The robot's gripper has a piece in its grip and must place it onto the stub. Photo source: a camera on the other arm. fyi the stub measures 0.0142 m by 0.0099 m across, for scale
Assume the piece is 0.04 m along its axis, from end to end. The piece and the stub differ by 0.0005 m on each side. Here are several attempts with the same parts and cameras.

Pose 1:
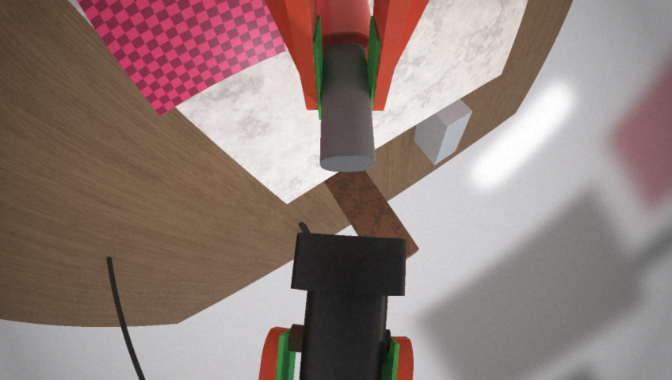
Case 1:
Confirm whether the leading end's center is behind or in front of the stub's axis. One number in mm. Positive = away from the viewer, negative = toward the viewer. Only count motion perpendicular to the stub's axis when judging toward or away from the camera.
4.5

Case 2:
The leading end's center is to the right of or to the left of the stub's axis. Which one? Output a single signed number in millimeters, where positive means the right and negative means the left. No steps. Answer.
0.5

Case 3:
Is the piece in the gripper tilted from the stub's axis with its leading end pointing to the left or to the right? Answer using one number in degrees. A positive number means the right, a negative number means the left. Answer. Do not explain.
4

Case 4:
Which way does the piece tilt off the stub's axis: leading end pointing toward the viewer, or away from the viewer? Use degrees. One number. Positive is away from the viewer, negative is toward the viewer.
5
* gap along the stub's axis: 19.6 mm

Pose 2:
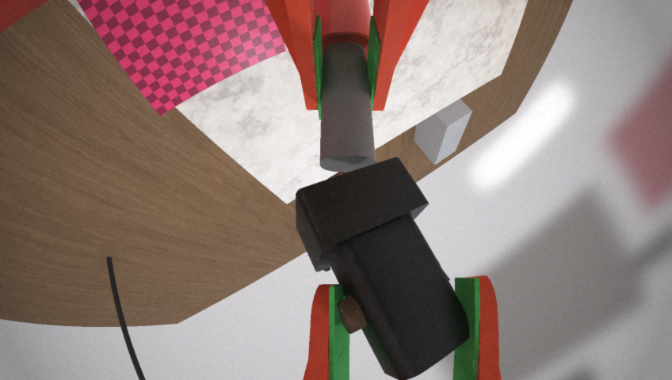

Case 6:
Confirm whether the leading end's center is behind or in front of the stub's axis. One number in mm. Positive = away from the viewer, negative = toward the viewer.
-3.0

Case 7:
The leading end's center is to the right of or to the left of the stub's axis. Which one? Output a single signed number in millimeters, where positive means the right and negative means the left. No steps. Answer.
-0.9

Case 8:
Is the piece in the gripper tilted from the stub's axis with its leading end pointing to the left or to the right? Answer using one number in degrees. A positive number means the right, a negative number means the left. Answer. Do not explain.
-25

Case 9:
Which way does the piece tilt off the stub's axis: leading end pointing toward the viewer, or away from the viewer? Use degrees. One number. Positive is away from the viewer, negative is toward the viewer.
7
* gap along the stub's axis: 8.8 mm

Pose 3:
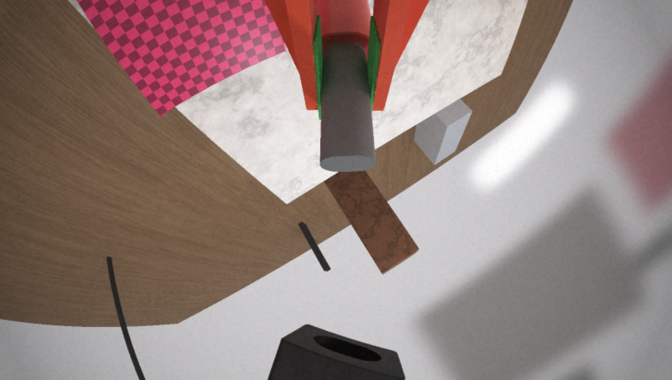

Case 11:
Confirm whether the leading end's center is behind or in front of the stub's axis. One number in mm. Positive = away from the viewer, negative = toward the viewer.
-4.6

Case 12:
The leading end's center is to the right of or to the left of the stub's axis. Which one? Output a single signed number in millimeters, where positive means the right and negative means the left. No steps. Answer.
-0.4

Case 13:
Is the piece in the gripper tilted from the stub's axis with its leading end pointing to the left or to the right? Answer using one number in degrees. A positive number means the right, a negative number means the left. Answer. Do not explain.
18
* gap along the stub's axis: 43.3 mm

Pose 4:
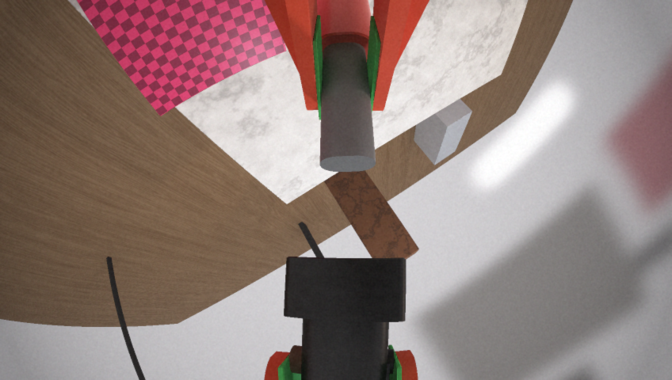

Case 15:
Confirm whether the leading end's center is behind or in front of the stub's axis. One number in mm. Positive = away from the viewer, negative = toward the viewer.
0.0

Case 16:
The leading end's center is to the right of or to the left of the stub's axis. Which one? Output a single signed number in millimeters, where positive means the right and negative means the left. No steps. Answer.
0.0

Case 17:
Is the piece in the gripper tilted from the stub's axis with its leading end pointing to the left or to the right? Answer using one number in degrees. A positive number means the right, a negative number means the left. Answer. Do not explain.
2

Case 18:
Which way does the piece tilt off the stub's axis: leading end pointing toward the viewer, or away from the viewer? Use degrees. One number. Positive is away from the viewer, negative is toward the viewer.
1
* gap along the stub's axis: 24.0 mm

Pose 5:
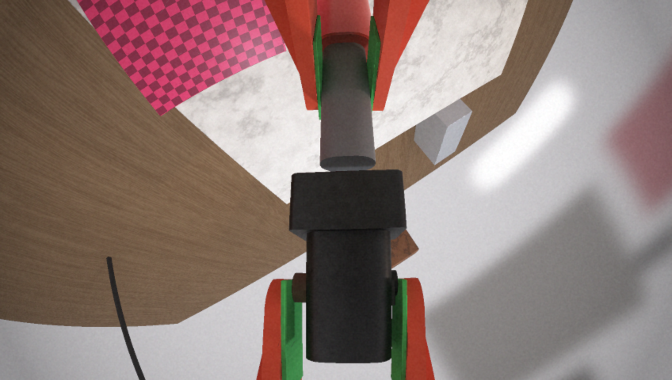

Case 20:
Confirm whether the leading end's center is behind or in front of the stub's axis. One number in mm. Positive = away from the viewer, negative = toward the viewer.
0.0

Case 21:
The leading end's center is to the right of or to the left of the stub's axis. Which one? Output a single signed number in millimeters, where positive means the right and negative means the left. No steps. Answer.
0.0

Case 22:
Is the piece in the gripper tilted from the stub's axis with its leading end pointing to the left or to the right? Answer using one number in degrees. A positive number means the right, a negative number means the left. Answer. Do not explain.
0

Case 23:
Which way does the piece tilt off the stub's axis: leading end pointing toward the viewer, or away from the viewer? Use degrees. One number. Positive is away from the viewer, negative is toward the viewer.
0
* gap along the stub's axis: 5.7 mm

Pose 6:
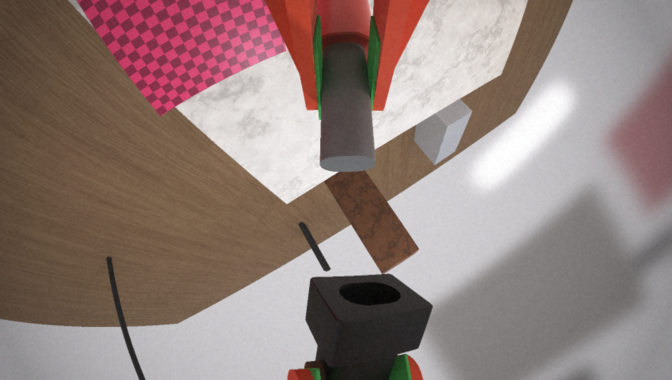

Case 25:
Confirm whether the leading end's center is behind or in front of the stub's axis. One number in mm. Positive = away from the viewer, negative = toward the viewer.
1.5

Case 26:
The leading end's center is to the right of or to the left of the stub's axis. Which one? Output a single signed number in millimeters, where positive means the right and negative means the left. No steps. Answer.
4.9

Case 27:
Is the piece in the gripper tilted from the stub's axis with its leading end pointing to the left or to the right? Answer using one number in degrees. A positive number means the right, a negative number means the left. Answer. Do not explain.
10

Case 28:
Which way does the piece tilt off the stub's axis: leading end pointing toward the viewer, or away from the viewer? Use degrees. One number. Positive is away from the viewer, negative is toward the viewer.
-23
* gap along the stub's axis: 31.5 mm

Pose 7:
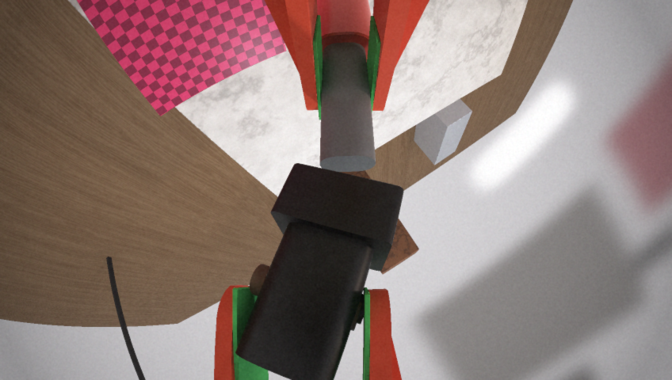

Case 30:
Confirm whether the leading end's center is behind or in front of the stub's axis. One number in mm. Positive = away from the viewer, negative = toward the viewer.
-1.6

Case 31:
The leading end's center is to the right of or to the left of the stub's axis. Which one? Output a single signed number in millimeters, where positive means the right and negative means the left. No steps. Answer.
-0.1

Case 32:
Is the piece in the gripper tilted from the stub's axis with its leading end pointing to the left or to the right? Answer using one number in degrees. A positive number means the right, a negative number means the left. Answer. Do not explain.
17

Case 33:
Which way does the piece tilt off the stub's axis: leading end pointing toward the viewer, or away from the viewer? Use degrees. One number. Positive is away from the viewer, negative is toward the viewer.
14
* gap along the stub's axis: 9.3 mm

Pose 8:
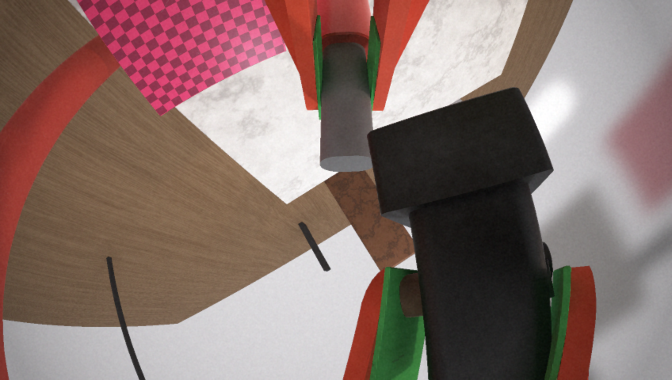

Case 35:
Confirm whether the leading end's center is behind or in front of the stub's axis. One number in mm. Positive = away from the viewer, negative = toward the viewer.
-20.1

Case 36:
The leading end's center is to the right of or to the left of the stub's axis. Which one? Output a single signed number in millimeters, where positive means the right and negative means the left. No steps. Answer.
21.4

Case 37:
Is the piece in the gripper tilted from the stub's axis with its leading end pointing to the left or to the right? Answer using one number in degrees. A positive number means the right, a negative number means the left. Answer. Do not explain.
-6
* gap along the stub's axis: 5.1 mm
